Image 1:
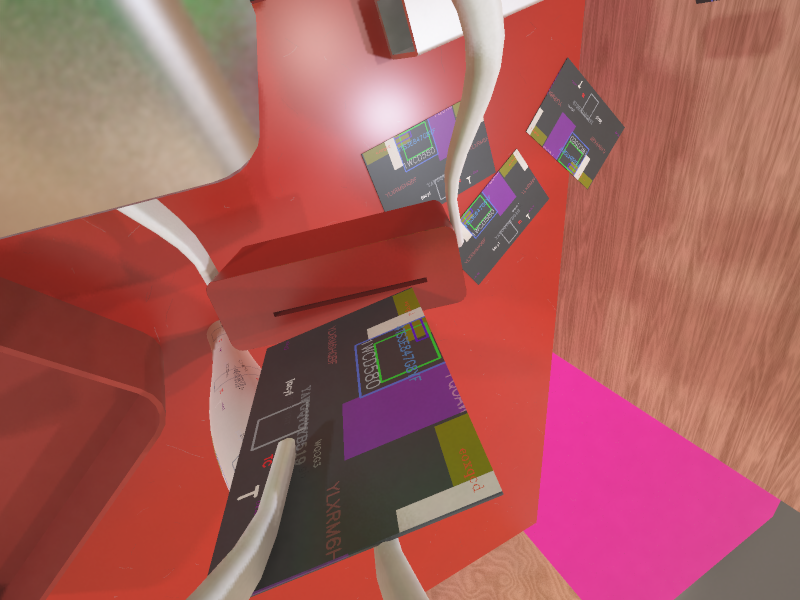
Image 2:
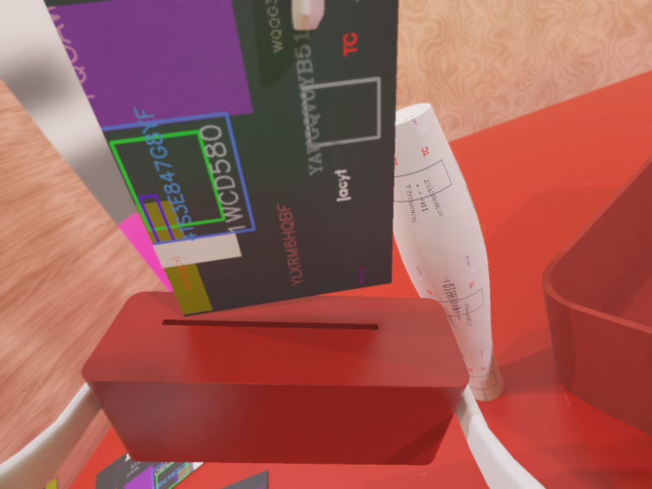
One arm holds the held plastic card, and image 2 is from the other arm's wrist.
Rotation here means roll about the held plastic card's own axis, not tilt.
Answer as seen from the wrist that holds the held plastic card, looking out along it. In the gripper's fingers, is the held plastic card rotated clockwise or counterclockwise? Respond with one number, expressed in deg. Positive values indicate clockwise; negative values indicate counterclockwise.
-24.9
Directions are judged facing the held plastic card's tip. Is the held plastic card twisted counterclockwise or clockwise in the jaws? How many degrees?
clockwise, 24.9 degrees
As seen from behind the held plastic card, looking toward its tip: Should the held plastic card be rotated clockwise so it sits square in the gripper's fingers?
yes
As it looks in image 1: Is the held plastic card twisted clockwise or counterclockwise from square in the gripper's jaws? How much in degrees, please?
counterclockwise, 24.9 degrees
